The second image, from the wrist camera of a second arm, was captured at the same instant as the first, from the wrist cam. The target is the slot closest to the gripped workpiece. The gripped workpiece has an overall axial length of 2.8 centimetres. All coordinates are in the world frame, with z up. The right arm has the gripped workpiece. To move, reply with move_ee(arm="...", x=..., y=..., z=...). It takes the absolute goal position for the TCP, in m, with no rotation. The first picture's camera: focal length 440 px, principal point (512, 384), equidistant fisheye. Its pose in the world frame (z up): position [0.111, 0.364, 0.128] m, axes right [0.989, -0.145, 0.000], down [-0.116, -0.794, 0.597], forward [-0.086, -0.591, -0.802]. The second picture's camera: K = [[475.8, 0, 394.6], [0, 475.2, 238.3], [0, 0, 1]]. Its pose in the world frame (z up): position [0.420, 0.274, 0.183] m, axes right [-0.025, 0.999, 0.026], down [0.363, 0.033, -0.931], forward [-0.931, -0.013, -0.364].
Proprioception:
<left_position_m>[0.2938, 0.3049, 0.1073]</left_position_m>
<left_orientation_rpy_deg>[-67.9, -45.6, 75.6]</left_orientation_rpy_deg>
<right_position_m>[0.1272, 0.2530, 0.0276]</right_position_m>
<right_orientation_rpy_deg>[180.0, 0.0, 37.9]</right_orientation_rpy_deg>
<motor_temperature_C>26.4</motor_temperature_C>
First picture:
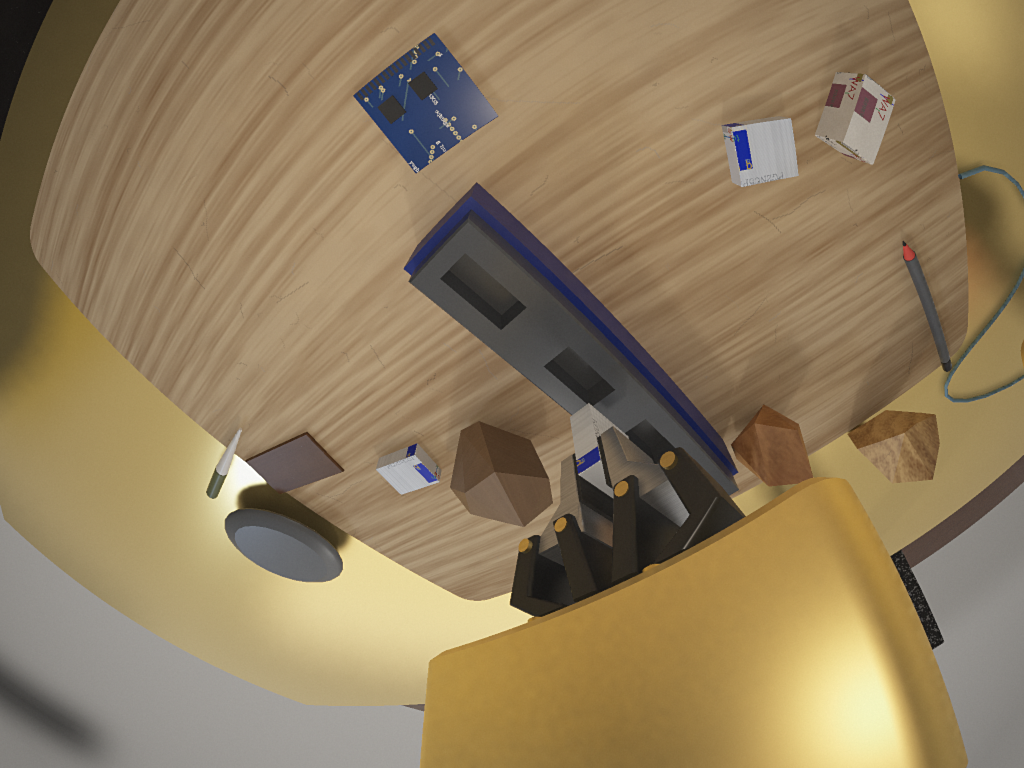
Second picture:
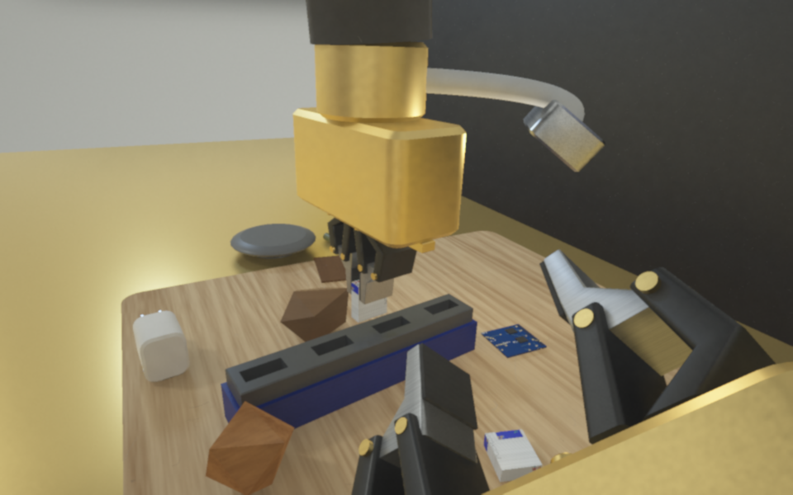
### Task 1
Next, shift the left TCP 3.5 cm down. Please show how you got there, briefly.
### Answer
Now at [0.2938, 0.3049, 0.1073]
Move by [0.0000, 0.0000, -0.0350]
x: 0.2938 + 0.0000 = 0.2938
y: 0.3049 + 0.0000 = 0.3049
z: 0.1073 - 0.0350 = 0.0723
Final answer: move_ee(arm="left", x=0.2938, y=0.3049, z=0.0723)
